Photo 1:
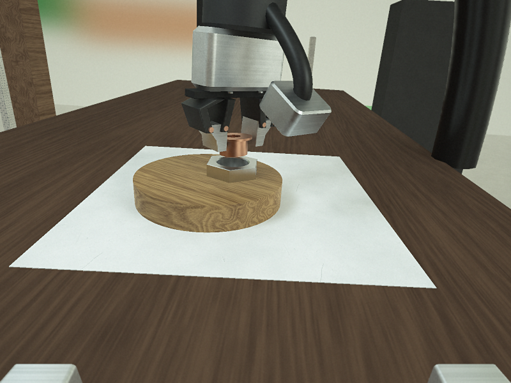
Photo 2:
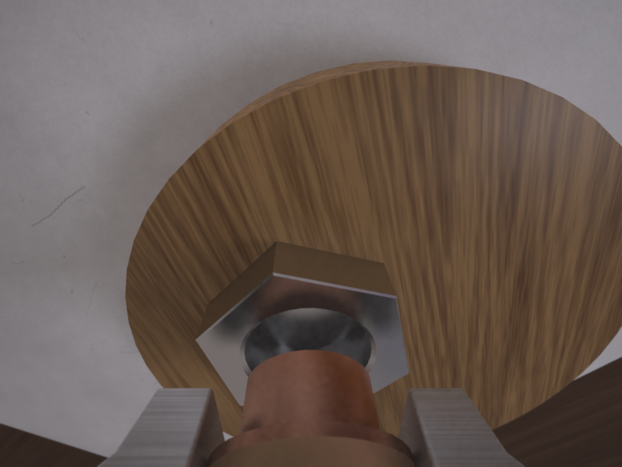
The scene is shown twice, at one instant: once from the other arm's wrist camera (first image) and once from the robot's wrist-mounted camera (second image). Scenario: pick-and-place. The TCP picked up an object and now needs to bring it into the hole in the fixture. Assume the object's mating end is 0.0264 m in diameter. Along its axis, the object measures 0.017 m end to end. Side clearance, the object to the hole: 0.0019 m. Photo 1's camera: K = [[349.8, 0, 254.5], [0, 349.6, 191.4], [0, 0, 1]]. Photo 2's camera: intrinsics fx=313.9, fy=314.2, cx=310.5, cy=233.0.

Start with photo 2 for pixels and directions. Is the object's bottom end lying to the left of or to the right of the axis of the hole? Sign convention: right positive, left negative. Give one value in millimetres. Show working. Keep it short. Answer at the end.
Leading end at [309, 387], hole at [308, 358]
Gap along the axis ≈ 7.7 mm
Pushed straight in, it lands at [308, 356]
Its miss has a component of 0.0 px left
Scale that way ≈ 4.24 px/mm
Offset = 0.0 / 4.24 = 0.0 mm
So: 0.0
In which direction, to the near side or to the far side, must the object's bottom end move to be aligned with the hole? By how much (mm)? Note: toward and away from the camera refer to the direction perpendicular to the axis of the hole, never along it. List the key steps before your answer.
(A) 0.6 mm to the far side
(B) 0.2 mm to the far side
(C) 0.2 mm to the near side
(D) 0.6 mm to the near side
Photo 2: leading end at [309, 387], hole at [308, 358]
Photo 1: leading end at [233, 153], hole at [232, 161]
Let g be the gap along the axis, d the offset away from photo 2's camera, and s the offset to the right in photo 2
s ≈ 0.0 mm
In photo 2 it looks 5.7 mm out along the axis: 0.79 g + 0.61 d = 5.7
In photo 1 it looks 0.4 mm across the axis (right is positive): -0.64 d - 0.77 s = 0.4
Solving: g = 7.7 mm, d = -0.6 mm
So: A
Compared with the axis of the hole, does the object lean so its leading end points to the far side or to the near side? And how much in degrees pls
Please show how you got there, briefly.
If it were straight, the object would be seen about 57° from end-on
It's seen about 61° from end-on
Its back end leans 61 - 57 = 4° to the far side, so its leading end points to the near side
So: 4° to the near side
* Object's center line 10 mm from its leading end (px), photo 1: [233, 143]
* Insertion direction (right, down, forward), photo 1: [-0.05, 0.92, 0.38]
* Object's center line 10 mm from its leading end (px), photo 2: [310, 438]
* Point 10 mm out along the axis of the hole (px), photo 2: [309, 399]
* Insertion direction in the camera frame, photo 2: [-0.03, -0.51, 0.86]
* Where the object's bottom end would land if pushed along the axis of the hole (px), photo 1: [233, 161]
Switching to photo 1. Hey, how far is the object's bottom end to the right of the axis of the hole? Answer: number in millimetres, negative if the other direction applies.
0.4
